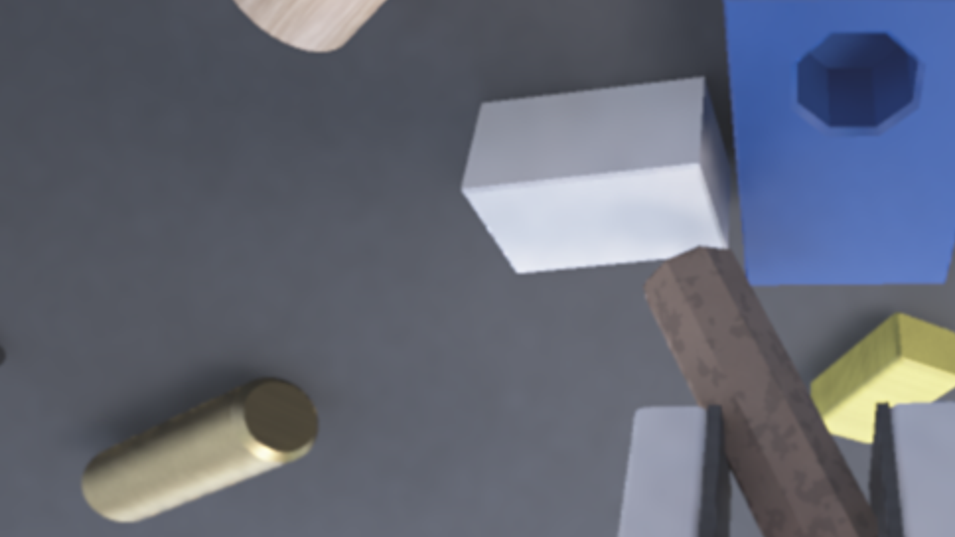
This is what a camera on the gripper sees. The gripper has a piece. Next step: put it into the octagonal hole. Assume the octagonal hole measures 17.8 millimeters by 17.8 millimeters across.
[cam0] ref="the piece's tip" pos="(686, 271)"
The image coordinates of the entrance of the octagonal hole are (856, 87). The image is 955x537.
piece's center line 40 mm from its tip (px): (790, 473)
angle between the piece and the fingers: 33.2 deg
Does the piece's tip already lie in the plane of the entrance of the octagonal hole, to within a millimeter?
no
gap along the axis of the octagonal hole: 10.4 mm
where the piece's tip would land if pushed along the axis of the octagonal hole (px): (689, 225)
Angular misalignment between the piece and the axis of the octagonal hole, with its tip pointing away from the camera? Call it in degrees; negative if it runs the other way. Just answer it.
-9.6
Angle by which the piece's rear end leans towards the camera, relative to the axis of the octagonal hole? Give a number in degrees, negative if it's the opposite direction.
-9.6
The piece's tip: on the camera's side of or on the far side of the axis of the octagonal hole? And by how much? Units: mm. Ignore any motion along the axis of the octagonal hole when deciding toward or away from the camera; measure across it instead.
far side, 32.0 mm
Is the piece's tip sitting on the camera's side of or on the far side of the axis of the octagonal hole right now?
far side
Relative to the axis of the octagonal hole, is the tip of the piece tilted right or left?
left
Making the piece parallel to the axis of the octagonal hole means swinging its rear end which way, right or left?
left
